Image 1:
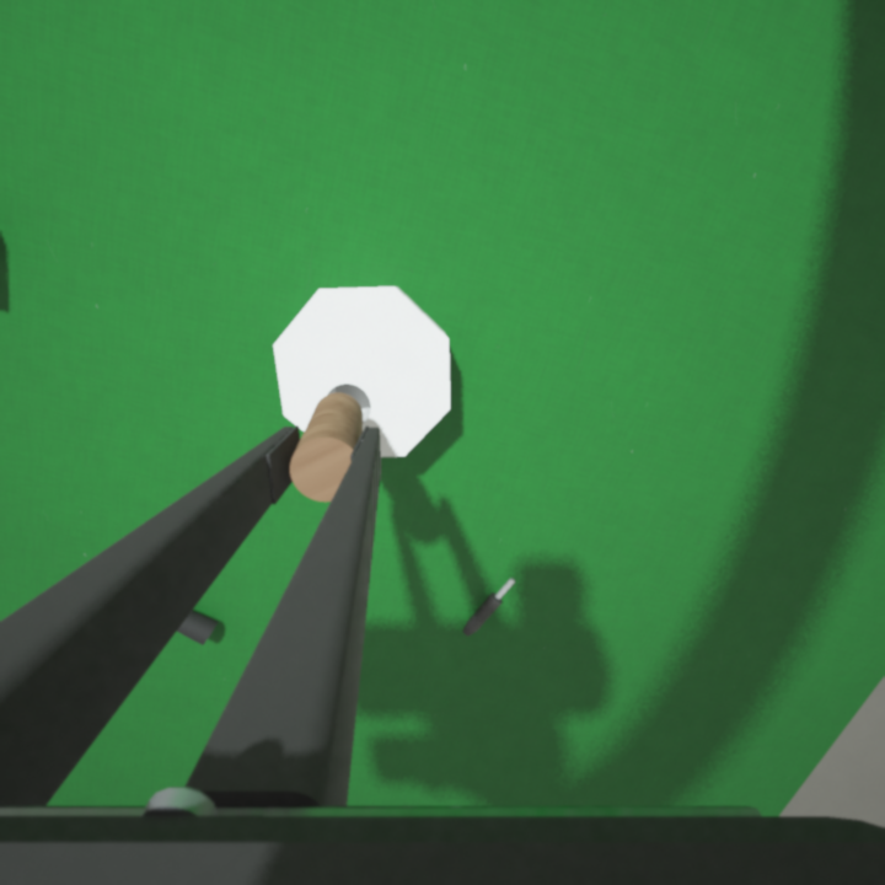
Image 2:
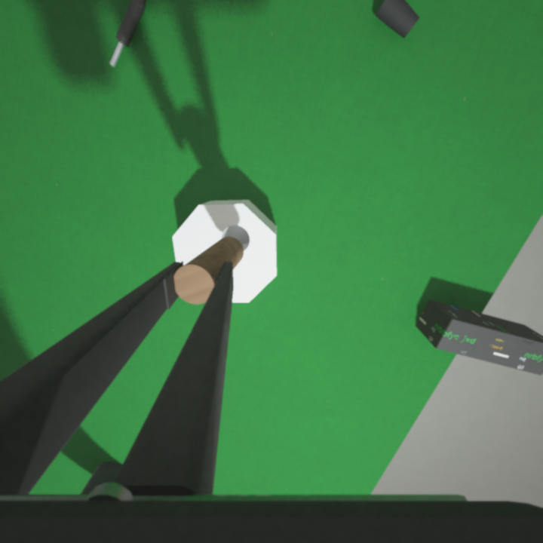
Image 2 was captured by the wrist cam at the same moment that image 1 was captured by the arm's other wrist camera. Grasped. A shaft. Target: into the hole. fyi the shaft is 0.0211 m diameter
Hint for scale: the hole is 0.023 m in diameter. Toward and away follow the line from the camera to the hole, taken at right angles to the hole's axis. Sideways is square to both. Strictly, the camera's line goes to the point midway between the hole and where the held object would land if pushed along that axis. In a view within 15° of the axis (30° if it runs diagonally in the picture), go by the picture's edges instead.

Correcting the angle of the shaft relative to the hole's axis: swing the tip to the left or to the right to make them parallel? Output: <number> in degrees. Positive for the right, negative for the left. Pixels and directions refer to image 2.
-6
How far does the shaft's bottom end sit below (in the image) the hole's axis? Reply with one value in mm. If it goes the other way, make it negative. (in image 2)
2.4
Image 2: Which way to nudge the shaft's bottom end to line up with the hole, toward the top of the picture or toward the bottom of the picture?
up
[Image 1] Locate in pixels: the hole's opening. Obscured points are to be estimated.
(347, 406)
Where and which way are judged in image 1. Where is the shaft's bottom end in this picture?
(338, 416)
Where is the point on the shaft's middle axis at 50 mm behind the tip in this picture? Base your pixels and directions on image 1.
(329, 454)
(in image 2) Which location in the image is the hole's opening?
(235, 239)
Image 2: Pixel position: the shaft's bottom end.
(229, 251)
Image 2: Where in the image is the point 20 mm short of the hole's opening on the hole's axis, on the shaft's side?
(231, 245)
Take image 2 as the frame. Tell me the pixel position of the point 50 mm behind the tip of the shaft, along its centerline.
(204, 274)
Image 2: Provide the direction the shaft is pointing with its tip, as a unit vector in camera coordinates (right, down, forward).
[0.14, -0.33, 0.93]
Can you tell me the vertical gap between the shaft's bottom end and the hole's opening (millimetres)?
27.3 mm
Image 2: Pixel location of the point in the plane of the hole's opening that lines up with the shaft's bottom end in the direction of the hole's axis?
(235, 242)
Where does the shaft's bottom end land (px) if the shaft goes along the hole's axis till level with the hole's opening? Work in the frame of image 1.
(347, 401)
